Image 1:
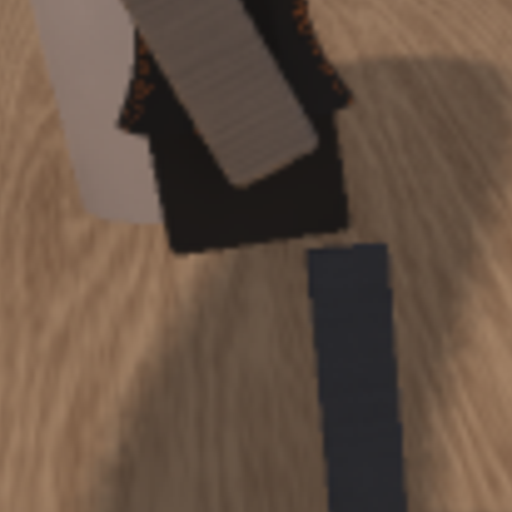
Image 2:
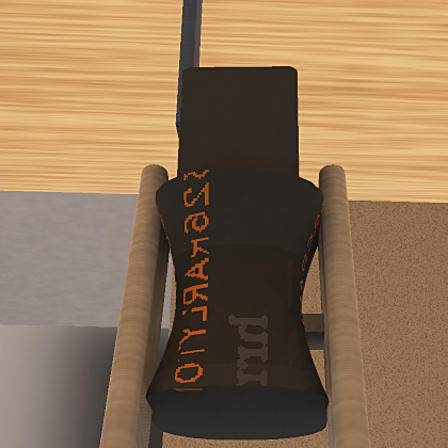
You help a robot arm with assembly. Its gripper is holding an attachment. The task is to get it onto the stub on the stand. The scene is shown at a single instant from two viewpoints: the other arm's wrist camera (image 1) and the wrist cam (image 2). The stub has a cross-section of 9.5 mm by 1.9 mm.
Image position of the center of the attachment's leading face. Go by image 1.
(257, 229)

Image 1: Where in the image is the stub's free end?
(347, 247)

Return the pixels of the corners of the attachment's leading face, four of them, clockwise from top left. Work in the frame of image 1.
(164, 227), (336, 202), (353, 230), (172, 258)

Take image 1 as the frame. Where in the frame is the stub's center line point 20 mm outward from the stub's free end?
(332, 75)

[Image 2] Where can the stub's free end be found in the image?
(185, 137)

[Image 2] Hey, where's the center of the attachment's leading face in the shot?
(243, 111)

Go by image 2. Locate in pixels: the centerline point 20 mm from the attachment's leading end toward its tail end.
(240, 268)

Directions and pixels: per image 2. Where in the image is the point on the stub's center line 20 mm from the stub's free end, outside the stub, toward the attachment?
(177, 286)

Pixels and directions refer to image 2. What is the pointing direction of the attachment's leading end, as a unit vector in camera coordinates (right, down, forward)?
[0.00, -0.88, 0.47]

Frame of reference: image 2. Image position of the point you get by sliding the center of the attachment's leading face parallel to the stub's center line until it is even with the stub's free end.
(243, 105)

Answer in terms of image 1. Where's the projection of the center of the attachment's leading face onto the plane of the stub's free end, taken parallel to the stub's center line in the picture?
(258, 235)

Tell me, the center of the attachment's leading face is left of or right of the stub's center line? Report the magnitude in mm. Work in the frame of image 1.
10.0 mm left

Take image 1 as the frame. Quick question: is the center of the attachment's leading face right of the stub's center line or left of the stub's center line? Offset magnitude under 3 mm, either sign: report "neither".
left

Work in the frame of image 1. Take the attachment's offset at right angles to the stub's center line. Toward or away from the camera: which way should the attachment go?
Toward the camera

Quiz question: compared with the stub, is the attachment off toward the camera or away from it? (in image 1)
Away from it

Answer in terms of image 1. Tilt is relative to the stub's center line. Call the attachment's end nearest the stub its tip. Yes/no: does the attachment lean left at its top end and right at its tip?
yes

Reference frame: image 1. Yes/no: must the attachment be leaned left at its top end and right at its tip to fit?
no

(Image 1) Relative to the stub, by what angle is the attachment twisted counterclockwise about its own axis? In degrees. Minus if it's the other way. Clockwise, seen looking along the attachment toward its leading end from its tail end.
1

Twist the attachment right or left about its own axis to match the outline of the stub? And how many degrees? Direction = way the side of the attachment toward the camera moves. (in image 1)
1° left

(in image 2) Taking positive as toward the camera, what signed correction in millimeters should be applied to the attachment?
-9.8 mm
